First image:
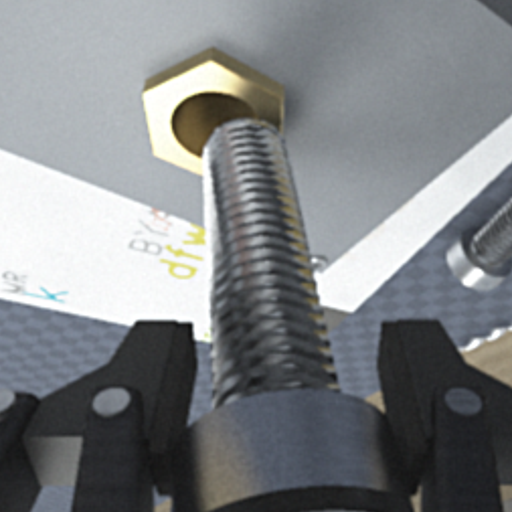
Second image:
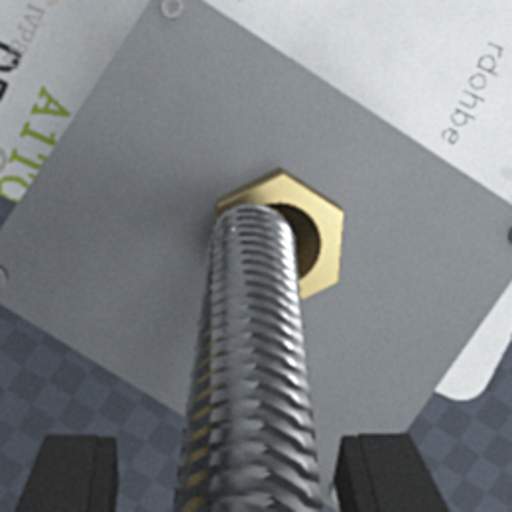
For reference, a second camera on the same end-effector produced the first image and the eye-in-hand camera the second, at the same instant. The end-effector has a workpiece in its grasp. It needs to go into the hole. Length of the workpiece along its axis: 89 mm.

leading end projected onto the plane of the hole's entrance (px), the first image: (247, 139)
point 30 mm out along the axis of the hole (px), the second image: (304, 313)
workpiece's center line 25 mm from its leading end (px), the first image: (254, 222)
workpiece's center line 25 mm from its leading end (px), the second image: (250, 314)

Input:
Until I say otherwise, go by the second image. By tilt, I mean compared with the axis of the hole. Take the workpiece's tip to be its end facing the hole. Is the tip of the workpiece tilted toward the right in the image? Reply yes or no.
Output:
yes

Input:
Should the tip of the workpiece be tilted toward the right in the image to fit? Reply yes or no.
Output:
no
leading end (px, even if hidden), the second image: (252, 239)
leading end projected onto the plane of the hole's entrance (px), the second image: (249, 230)

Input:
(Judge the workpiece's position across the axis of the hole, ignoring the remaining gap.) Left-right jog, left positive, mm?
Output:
-5.7 mm

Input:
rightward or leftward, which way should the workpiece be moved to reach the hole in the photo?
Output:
rightward
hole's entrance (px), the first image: (215, 128)
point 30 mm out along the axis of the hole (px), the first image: (204, 227)
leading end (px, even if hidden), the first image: (246, 154)

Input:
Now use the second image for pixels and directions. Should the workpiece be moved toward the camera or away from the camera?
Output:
away from the camera

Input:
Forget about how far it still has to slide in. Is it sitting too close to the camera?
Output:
Yes
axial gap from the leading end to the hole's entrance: 4.9 mm
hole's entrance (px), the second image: (278, 244)

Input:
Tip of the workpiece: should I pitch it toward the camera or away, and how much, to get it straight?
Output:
Away, 7°

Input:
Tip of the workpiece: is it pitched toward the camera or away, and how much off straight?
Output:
Toward, 7°

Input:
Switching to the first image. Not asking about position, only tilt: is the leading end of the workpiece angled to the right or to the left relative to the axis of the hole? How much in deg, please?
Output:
6° left
